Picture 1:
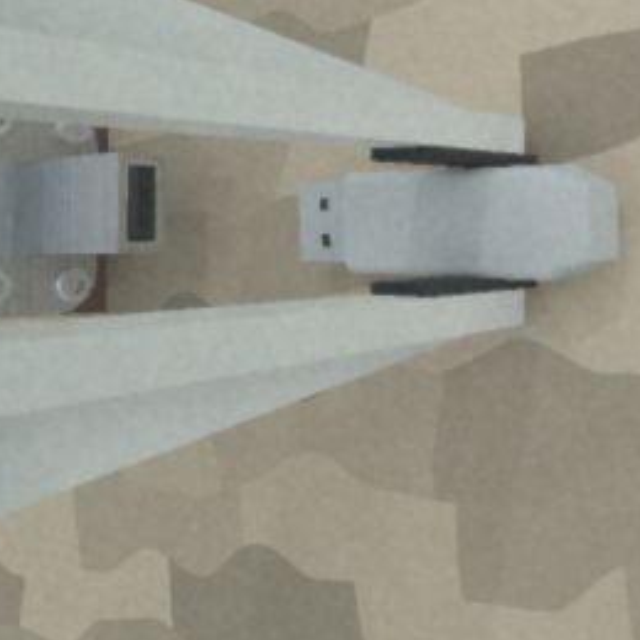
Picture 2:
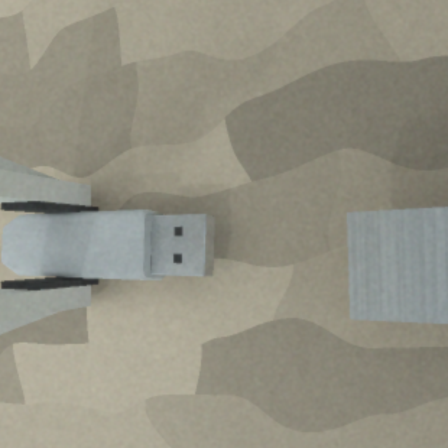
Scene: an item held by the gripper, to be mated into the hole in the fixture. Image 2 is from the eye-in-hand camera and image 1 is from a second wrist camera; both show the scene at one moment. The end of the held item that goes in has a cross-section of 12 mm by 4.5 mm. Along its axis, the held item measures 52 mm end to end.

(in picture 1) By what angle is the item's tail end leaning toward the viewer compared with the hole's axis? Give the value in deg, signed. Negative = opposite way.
1

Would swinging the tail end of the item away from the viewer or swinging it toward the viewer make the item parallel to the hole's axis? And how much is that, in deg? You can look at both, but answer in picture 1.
away, 1 degree

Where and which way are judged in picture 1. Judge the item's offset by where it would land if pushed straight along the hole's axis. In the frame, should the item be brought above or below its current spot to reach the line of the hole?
Above

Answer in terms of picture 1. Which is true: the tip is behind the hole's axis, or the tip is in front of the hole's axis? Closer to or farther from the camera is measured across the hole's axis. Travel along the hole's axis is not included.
behind

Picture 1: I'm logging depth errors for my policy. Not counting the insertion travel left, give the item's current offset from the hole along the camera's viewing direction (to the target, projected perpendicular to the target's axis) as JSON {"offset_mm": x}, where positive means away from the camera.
{"offset_mm": 8.6}

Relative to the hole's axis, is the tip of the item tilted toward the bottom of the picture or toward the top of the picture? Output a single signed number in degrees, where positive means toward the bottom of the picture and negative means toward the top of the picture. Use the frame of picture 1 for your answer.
-1

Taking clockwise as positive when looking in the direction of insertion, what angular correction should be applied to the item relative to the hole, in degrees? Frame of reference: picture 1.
4°

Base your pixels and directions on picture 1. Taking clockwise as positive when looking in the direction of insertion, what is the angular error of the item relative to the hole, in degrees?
-4°
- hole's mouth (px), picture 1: (141, 203)
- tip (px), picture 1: (310, 221)
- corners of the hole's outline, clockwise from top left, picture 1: (127, 162), (156, 165), (156, 242), (127, 242)
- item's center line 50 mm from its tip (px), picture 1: (588, 221)
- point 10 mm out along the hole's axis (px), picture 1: (181, 201)
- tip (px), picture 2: (209, 245)
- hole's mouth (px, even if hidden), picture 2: (354, 264)
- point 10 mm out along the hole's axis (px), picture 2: (290, 265)
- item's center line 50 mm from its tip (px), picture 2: (18, 245)
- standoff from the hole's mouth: 28.6 mm
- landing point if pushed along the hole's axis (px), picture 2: (366, 241)
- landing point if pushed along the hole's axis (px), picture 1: (190, 225)
